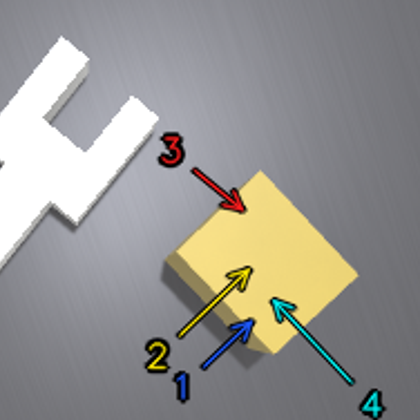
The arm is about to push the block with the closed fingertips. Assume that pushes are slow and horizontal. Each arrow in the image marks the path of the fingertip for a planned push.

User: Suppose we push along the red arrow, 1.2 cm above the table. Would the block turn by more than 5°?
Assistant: Yes
